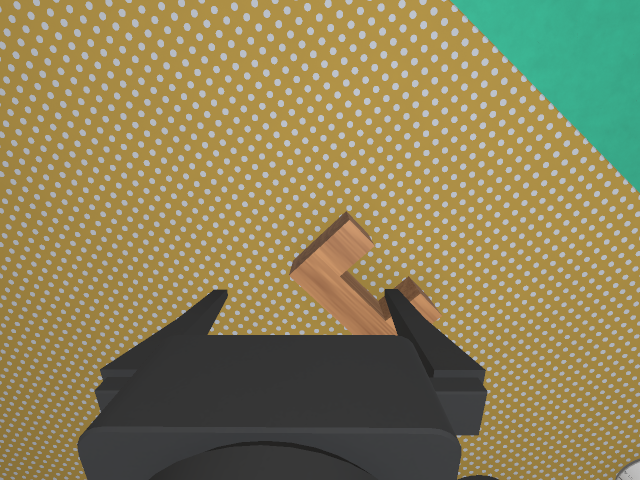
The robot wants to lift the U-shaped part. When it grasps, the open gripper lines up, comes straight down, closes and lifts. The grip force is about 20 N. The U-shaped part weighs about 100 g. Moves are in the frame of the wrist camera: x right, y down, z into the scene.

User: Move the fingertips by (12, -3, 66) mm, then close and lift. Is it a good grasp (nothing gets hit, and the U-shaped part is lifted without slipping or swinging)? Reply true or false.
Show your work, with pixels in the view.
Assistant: Open fingertips: (271, 272) and (380, 272)
Their height above the table: 39 mm
Way in: clear.
Between the pads: nothing. They close 6 mm short of it.
Answer: false
